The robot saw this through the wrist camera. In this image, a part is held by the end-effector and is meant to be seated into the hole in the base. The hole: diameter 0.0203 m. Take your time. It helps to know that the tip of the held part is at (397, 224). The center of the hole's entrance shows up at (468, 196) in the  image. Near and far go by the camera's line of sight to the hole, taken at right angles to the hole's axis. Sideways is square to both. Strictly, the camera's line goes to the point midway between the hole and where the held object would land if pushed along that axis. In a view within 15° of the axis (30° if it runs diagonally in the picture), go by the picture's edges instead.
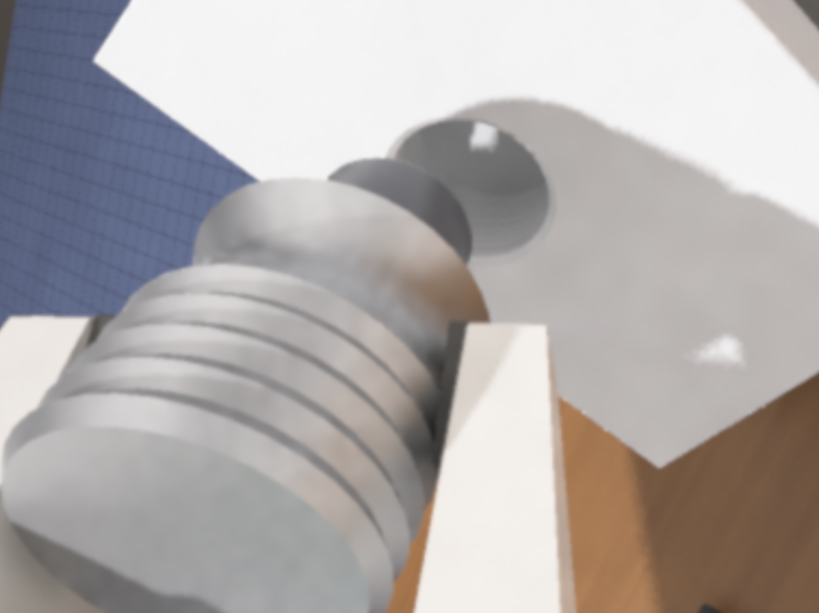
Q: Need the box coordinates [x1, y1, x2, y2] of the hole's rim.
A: [388, 124, 548, 260]
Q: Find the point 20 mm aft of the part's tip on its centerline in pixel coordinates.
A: (328, 335)
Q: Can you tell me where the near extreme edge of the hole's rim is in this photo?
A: (495, 132)
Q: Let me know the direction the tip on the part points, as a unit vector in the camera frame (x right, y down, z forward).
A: [0.13, -0.65, 0.75]
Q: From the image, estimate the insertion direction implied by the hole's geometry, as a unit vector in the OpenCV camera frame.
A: [0.05, -0.68, 0.73]
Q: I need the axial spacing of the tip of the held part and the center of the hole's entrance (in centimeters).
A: 1.37
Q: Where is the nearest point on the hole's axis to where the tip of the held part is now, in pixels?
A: (445, 260)
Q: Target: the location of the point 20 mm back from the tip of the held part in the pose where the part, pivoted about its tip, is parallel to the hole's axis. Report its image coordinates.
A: (345, 341)
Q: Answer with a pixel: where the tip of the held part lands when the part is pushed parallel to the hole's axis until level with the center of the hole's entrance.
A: (425, 161)
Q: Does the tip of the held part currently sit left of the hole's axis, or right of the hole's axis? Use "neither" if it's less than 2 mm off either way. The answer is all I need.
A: left
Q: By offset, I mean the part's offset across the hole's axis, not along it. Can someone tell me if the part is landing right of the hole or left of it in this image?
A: It's landing left of it.
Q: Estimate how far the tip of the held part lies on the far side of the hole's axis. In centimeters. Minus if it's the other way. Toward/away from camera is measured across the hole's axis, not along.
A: -0.22
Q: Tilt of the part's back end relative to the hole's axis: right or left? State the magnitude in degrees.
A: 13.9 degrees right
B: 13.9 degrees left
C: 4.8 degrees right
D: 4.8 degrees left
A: D
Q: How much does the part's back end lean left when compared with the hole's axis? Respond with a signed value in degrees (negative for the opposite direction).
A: 4.8
